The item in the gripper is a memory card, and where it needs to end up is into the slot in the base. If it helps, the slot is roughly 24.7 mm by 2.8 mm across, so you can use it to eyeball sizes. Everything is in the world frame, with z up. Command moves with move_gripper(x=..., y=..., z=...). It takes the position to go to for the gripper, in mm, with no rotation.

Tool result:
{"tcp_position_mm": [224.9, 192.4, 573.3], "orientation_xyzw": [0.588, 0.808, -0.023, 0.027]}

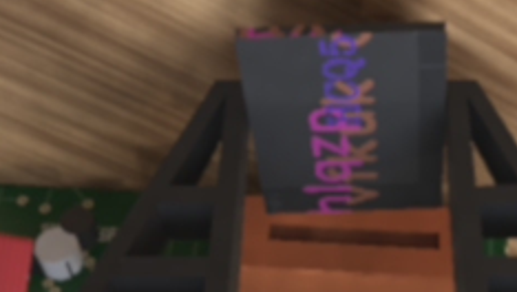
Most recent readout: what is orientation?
[0.588, 0.808, -0.023, 0.027]
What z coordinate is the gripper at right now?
573.3 mm
